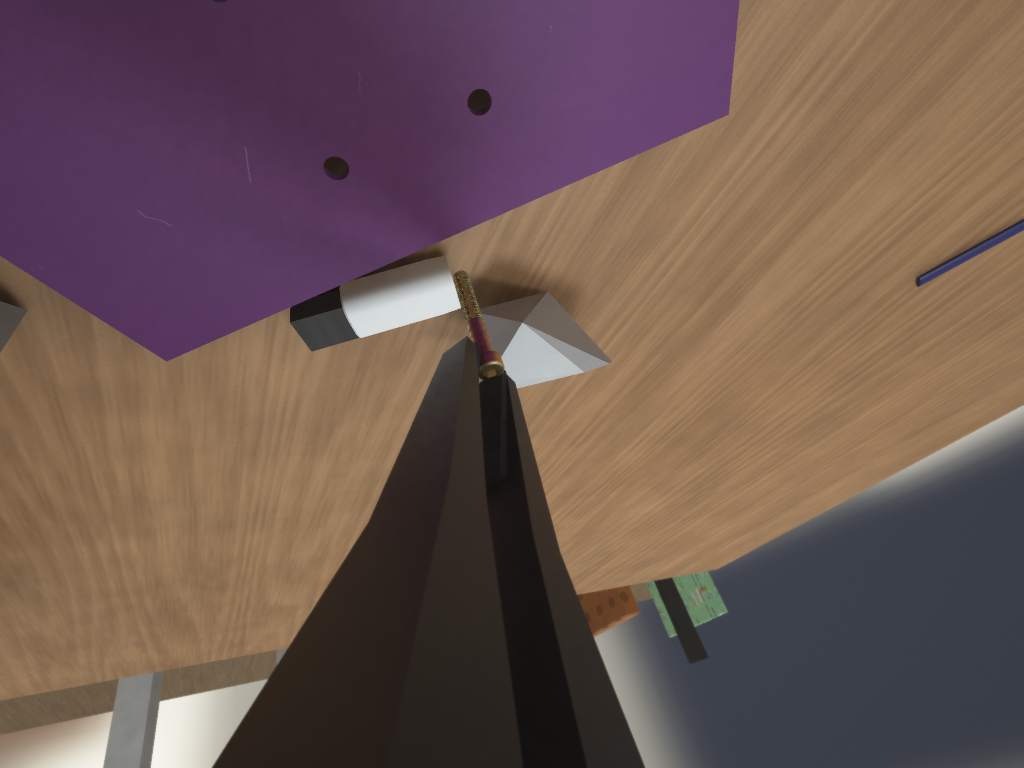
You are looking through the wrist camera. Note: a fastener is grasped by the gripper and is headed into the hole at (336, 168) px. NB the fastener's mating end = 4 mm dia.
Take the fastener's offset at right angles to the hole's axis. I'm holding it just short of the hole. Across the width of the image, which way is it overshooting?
To the right.
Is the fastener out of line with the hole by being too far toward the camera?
No
